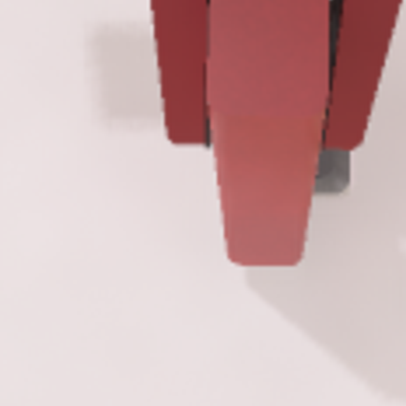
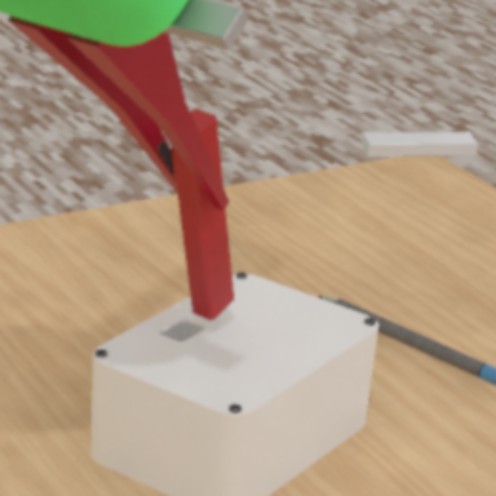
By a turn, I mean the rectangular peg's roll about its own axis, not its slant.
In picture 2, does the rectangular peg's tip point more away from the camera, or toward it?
away
